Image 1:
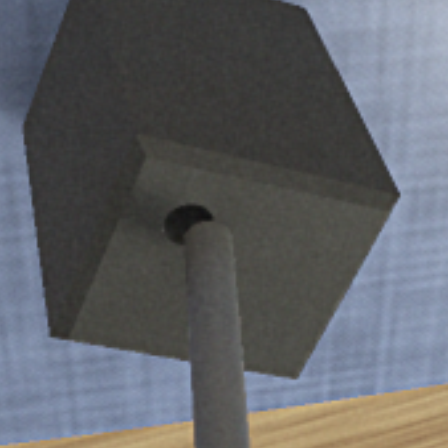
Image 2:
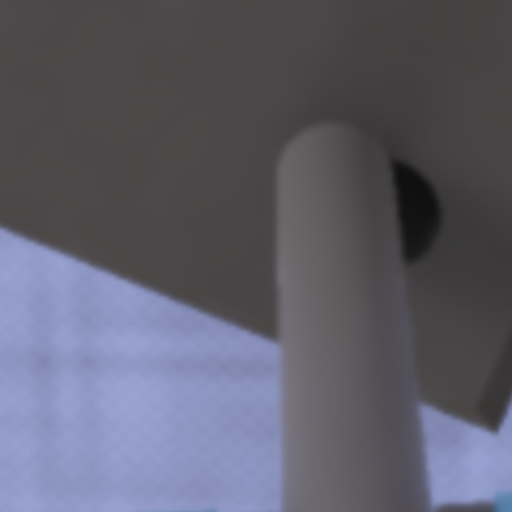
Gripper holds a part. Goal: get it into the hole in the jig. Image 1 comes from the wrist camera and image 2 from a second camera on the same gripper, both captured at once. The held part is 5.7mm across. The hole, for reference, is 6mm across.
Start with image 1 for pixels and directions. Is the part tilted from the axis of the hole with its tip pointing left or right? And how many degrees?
8.1 degrees right
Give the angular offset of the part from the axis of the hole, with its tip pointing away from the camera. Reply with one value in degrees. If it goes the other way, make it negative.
-1.5
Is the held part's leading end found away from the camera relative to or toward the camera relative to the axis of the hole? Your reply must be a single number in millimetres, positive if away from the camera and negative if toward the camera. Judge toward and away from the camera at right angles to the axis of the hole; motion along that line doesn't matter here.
2.5
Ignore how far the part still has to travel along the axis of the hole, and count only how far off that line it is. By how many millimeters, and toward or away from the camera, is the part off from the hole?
2.5 mm away from the camera.
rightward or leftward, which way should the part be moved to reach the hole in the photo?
leftward
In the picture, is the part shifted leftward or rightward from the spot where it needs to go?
It's shifted rightward.
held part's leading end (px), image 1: [208, 239]
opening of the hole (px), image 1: [188, 224]
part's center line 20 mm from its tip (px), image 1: [216, 363]
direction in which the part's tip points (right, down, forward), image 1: [-0.01, -0.65, 0.76]
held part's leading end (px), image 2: [334, 177]
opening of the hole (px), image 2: [380, 213]
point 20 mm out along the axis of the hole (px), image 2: [335, 387]
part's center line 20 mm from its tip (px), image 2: [344, 324]
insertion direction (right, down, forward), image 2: [0.16, -0.24, 0.96]
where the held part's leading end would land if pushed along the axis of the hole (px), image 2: [335, 173]
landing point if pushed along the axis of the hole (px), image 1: [207, 236]
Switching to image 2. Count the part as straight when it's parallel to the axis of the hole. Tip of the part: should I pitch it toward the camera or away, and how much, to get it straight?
Toward, 5.0°
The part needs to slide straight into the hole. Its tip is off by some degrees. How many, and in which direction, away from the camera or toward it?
5.0 degrees, away from the camera.
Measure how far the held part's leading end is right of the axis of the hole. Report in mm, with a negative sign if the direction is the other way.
-2.7
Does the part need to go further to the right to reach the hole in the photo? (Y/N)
Y
